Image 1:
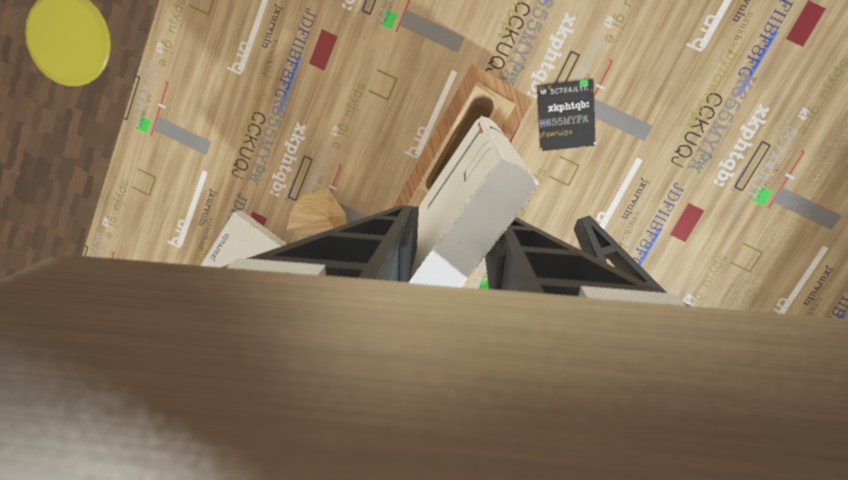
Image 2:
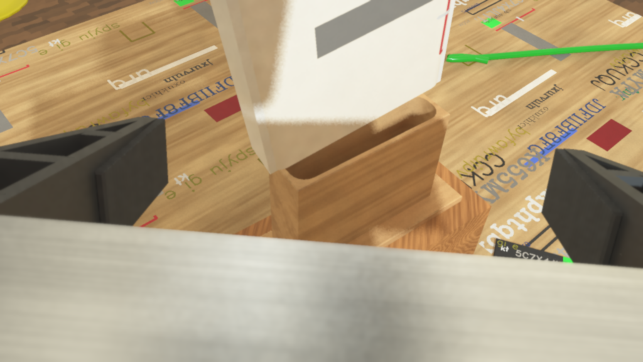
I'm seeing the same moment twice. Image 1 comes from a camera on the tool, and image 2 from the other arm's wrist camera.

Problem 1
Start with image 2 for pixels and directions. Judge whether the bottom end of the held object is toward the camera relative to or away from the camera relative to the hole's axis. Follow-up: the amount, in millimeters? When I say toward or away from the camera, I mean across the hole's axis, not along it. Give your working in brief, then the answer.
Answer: Tip at [349, 112], hole at [363, 134]
Gap along the axis ≈ 23.2 mm
Pushed straight in, it lands at [345, 161]
Its miss has a component of 28.3 px toward the camera
Scale that way ≈ 1.86 px/mm
Offset = 28.3 / 1.86 = 15.2 mm
So: Toward, 15.2 mm
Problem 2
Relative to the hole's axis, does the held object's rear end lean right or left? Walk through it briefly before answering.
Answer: Tip at [349, 112]
30 mm back along its center line: [348, 49]
If it were straight, that would be at [356, 35]
The difference has a component of 6.2 px left
At about 3.41 px/mm, that's 6.2 / 3.41 = 1.8 mm
Its rear end leans asin(1.8 / 30) = 3° that way, so its tip points right
So: Left
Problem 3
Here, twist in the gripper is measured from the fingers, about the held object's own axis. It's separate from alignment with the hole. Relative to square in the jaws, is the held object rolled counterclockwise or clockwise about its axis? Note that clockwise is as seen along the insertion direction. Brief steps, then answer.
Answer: Across its tip, its midline runs from [261, 160] to [431, 68]
Square in the fingers, that would run from [299, 192] to [392, 44]
So it's rolled about 30° clockwise
So: Clockwise
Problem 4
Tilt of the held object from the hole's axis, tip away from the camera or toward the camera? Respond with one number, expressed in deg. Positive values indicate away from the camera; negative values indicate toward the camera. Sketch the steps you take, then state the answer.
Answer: If it were straight, the held object would be seen about 50° from end-on
It's seen about 37° from end-on
Its rear end leans 50 - 37 = 13° toward the camera, so its tip points away from the camera
So: 13
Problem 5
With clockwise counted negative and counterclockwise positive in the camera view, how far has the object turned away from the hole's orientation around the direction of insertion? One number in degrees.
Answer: -4°
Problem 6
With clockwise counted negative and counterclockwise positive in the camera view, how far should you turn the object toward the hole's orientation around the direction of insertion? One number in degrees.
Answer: +4°
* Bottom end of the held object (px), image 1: [457, 170]
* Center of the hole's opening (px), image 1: [459, 145]
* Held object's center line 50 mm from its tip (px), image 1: [455, 193]
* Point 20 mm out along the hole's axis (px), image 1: [458, 143]
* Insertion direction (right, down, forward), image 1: [0.08, -0.16, 0.98]
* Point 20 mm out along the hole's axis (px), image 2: [368, 93]
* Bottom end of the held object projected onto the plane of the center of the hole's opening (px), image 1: [457, 171]
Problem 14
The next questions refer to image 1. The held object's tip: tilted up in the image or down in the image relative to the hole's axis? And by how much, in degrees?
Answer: Up, 13°
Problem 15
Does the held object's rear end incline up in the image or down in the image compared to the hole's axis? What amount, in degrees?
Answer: Down, 13°
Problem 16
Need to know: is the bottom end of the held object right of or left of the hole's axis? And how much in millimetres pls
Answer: Left, 0.6 mm
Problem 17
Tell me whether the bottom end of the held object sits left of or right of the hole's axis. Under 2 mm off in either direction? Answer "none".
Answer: none
